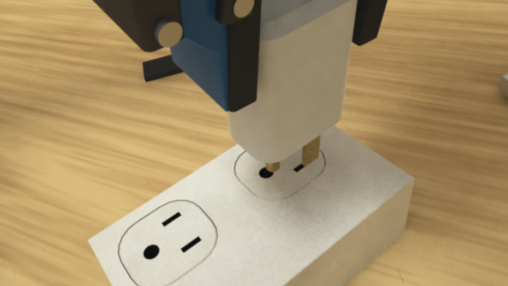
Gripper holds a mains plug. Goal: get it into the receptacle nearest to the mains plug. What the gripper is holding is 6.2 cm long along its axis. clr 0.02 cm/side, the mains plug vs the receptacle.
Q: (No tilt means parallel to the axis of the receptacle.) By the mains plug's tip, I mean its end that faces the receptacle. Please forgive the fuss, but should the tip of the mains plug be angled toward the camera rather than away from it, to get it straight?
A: Yes
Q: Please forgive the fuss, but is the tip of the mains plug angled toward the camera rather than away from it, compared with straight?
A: No
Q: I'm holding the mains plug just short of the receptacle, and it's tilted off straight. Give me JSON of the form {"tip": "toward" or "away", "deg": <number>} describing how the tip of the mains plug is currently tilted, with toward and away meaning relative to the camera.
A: {"tip": "away", "deg": 3.3}
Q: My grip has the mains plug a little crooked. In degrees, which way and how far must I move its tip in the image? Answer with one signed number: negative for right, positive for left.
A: -4.4°
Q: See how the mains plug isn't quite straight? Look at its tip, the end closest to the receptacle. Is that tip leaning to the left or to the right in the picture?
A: Left
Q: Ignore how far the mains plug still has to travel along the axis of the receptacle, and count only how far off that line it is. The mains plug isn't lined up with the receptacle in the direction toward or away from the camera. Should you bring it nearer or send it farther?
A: Farther
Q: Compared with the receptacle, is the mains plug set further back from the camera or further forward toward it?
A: Further forward
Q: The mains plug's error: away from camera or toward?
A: Toward the camera.
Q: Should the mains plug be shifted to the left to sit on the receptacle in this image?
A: Yes
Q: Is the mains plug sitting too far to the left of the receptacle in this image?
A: No
